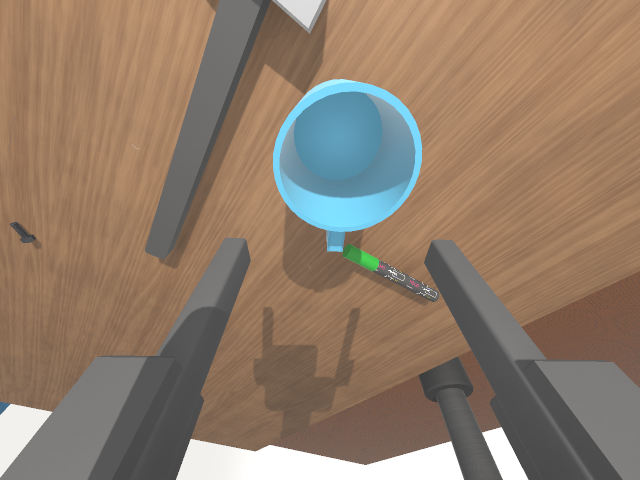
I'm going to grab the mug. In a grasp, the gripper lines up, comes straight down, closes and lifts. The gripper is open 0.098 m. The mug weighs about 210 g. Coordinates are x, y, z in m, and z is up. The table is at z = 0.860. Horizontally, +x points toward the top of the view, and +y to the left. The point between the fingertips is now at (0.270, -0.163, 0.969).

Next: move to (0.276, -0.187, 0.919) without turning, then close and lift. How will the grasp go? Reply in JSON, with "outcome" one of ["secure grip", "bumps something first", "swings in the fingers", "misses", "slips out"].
{"outcome": "bumps something first"}

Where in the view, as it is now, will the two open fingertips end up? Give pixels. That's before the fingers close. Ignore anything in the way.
(299, 199) and (436, 200)

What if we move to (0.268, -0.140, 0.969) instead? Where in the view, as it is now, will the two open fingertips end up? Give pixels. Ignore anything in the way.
(208, 252) and (383, 253)

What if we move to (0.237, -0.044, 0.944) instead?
(103, 263) and (237, 264)

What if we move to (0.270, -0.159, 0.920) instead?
(261, 207) and (396, 208)

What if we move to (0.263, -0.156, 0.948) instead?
(249, 236) and (400, 238)

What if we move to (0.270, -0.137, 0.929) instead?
(227, 212) and (368, 214)

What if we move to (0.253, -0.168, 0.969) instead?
(262, 271) and (426, 273)

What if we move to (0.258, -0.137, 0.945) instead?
(224, 241) and (370, 242)

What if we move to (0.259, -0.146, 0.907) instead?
(251, 211) and (373, 213)
